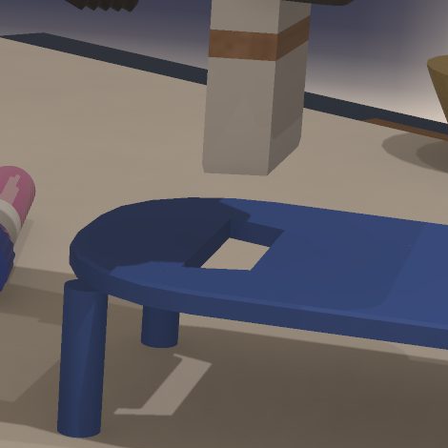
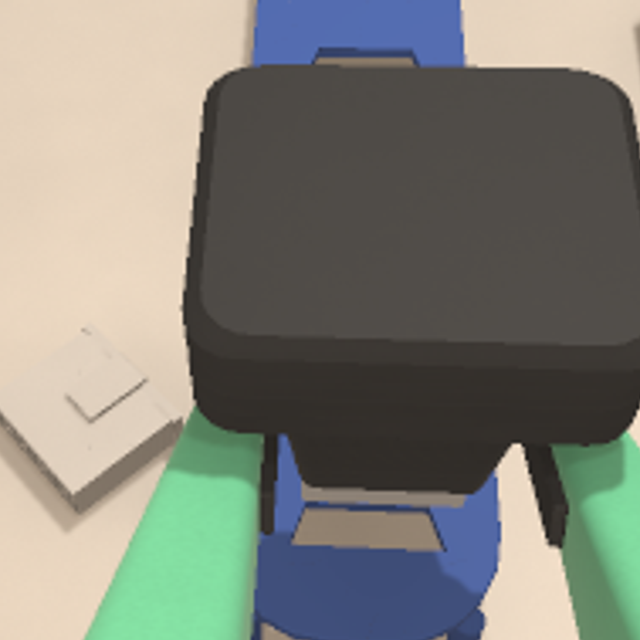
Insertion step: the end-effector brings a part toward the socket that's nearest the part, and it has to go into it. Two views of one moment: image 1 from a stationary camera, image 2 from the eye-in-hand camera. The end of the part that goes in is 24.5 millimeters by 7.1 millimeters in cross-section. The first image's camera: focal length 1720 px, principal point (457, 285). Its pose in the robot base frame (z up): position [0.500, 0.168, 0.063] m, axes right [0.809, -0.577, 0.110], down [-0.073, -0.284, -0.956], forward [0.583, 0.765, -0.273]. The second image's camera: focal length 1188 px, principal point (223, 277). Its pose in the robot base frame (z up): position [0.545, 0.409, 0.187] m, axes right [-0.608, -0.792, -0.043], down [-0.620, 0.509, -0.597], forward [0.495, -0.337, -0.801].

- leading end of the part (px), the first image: (255, 157)
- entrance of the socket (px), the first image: (237, 245)
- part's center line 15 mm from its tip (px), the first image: (264, 31)
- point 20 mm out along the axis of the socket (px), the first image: (250, 83)
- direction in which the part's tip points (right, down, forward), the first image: [-0.10, 0.96, 0.27]
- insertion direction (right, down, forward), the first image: [-0.11, 0.96, 0.27]
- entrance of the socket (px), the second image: (367, 525)
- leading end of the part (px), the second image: (381, 484)
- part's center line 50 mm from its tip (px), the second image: (406, 299)
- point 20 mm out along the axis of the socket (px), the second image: (374, 467)
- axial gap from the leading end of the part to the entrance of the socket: 11.5 mm
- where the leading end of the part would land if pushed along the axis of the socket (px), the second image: (377, 516)
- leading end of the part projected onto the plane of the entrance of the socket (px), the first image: (248, 250)
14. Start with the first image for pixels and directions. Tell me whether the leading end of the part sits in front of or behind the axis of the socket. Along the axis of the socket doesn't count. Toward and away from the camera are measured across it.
in front
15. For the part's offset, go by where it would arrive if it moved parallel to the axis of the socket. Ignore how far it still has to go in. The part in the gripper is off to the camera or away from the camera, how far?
To the camera, 1.9 mm.
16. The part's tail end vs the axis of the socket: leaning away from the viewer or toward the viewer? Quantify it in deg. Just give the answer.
0°
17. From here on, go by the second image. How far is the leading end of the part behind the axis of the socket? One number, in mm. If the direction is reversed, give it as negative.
1.8
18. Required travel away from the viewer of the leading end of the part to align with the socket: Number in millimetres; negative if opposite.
-1.8
